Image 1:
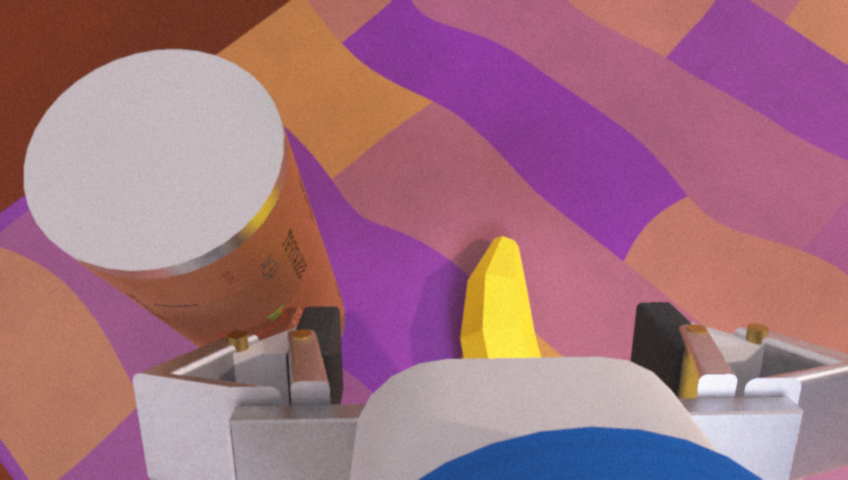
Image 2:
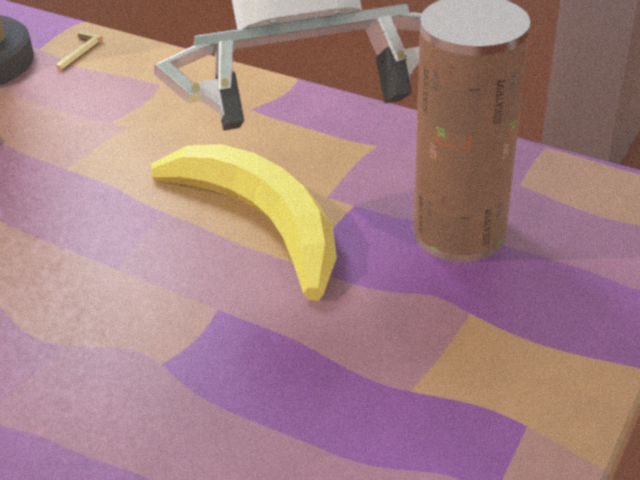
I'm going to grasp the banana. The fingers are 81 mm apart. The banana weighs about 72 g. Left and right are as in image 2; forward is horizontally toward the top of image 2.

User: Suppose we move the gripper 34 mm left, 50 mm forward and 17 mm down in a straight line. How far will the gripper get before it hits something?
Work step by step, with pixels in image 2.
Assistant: Path of the gripper's tip: [317, 112] to [260, 92]
Height above the table: 77 mm to 60 mm
Nothing is in the way.
Answer: All the way
